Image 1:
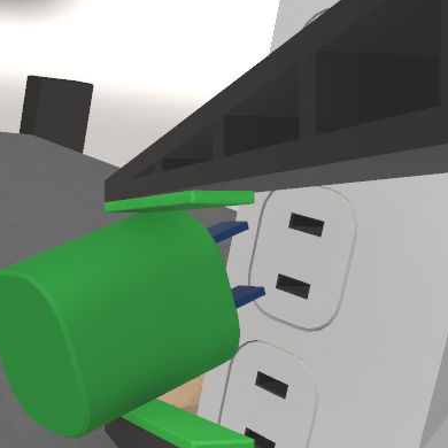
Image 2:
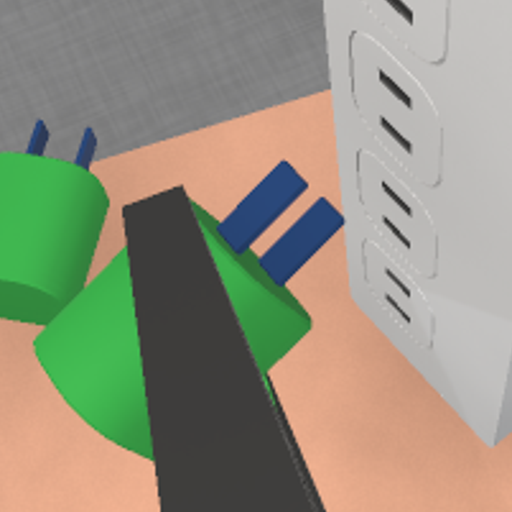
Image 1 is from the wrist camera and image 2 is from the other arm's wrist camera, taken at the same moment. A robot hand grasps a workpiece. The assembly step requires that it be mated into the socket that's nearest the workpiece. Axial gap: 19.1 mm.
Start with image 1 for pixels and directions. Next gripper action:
Tilt the workpiece's back end 19 deg up in the image and 5 deg toward the camera, pivoting on its tip. Twist it 14 deg clockwise, as seen from its back end. Shift the workpiece 3.3 mm away from the camera. Then push it straight in.

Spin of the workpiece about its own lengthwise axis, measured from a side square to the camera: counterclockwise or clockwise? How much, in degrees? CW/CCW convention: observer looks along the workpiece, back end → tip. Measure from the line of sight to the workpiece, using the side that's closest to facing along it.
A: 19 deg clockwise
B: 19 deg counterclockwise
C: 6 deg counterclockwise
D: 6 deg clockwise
A
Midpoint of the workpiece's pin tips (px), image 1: (245, 256)
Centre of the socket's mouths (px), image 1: (299, 255)
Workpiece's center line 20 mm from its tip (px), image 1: (163, 294)
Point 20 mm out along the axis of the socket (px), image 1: (228, 256)
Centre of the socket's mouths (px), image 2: (395, 112)
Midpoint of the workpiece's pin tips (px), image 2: (316, 190)
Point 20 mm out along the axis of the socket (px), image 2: (299, 182)
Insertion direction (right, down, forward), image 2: [0.77, -0.60, 0.23]
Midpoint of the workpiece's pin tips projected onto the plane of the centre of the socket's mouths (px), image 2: (408, 122)
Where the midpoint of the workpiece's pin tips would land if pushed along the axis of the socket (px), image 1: (313, 256)
